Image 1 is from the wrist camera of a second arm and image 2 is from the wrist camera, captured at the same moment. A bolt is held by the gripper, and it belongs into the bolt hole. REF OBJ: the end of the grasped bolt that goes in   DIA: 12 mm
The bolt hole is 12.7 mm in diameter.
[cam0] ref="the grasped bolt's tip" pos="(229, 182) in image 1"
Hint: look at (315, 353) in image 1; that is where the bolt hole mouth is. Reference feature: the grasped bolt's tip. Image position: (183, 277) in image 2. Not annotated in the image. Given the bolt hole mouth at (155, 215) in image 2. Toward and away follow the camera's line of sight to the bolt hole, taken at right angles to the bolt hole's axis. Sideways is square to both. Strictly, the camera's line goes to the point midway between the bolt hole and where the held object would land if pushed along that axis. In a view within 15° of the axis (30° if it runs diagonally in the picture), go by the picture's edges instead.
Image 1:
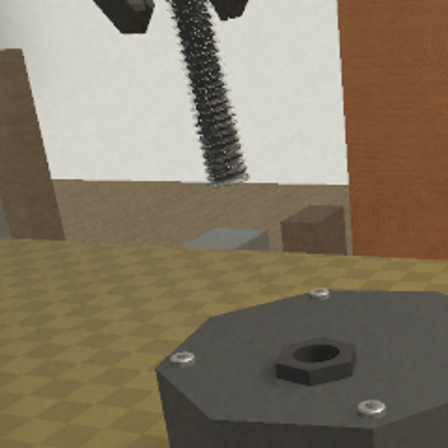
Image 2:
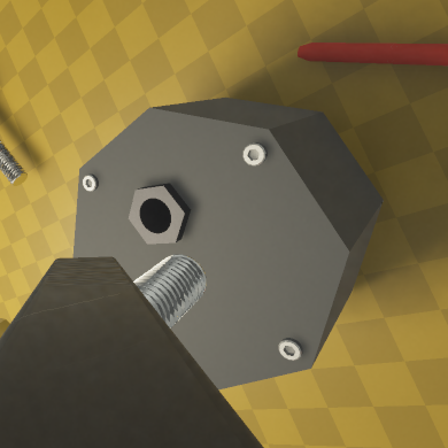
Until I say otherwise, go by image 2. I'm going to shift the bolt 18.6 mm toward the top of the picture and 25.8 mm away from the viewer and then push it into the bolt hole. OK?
No. Swing the bolt's back end 6° away from the viewer, pivoting on its tip. Then make that move, and push it straight in.
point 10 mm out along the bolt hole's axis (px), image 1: (312, 317)
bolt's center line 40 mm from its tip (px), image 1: (192, 17)
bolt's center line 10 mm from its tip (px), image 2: (165, 292)
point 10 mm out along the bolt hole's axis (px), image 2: (139, 223)
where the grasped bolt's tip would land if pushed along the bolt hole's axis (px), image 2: (247, 230)
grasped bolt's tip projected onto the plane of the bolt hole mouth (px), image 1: (247, 325)
